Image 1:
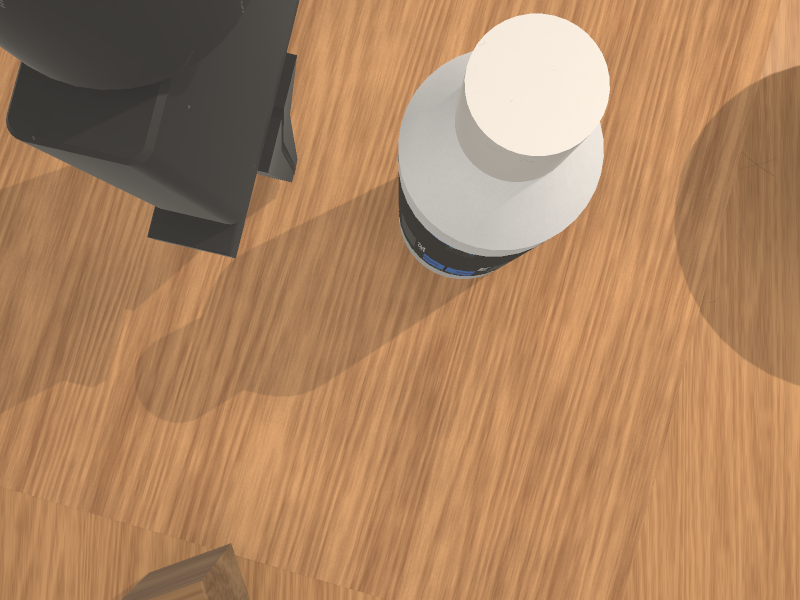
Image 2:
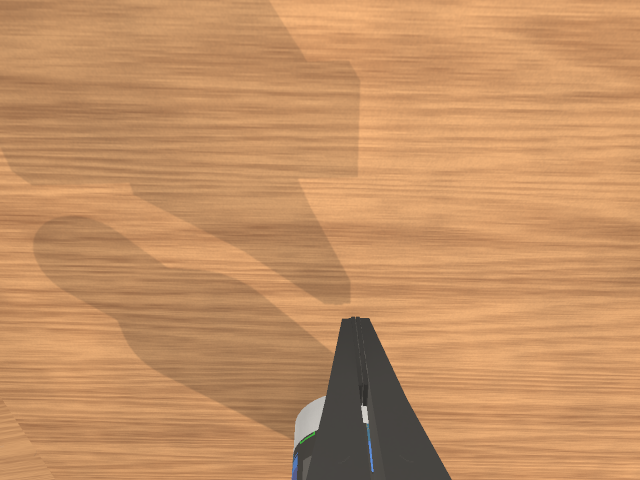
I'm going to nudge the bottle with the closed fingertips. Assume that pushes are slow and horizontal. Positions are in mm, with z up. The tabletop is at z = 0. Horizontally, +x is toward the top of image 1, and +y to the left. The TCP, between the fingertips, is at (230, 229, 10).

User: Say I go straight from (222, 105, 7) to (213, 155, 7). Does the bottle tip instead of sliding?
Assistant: No.
